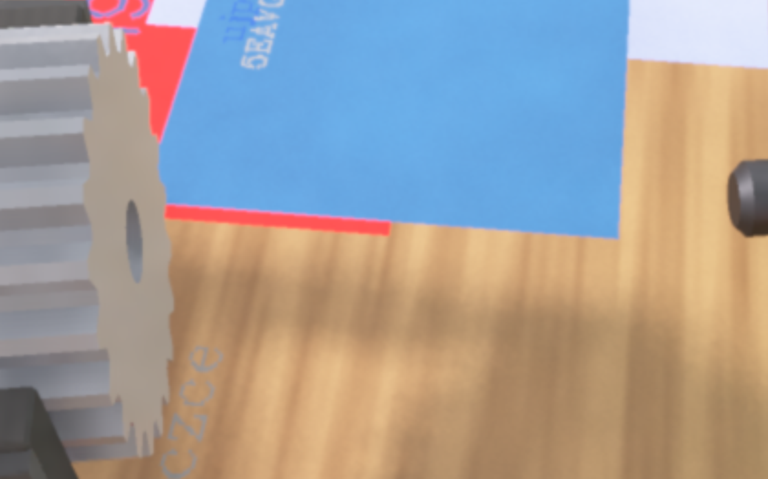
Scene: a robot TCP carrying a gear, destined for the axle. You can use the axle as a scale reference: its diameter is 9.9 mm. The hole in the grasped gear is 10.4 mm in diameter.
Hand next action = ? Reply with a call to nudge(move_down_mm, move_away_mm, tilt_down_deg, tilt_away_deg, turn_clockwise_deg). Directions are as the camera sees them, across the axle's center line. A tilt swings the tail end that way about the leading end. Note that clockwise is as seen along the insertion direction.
nudge(-0.1, -0.1, 0, 0, 0)

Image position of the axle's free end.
[733, 199]

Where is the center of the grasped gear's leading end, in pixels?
[134, 241]

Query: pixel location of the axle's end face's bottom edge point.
[735, 227]

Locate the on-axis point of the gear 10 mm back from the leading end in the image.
[52, 247]

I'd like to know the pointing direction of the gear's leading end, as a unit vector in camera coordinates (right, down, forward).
[1.00, -0.07, 0.07]

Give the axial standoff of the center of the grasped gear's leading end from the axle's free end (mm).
75.3

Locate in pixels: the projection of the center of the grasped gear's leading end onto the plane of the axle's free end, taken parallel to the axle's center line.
[733, 200]

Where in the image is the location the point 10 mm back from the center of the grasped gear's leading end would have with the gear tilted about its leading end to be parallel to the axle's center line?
[52, 247]
